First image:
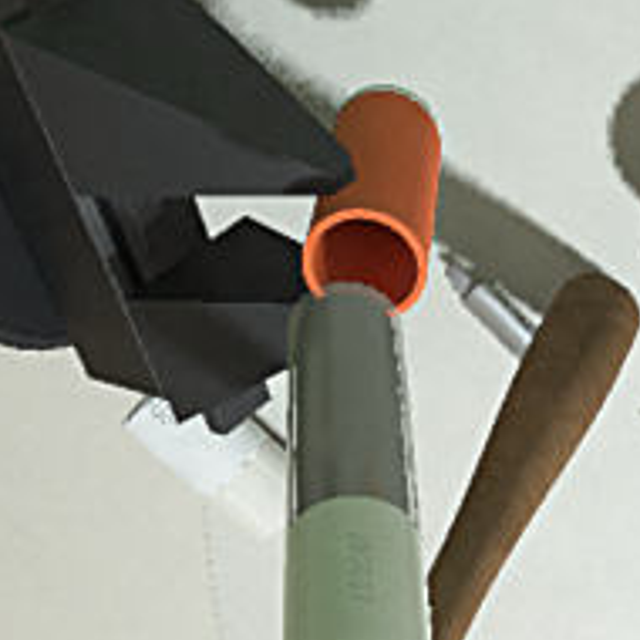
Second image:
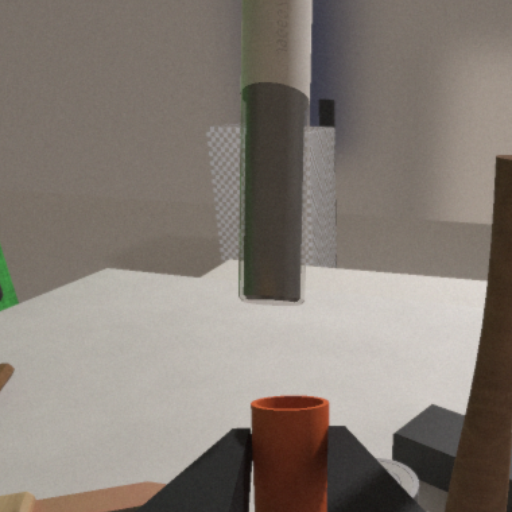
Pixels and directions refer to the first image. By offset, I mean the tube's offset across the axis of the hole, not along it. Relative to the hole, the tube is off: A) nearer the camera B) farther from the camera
A

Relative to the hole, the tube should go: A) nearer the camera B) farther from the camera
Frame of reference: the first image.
B

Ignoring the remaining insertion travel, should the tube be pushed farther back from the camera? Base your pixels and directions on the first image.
Yes.

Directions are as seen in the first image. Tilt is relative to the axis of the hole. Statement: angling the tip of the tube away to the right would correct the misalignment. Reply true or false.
true

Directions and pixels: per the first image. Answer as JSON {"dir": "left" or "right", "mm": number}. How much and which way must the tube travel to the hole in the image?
{"dir": "right", "mm": 1}

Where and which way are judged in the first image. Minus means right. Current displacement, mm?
1 mm

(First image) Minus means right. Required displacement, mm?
-1 mm
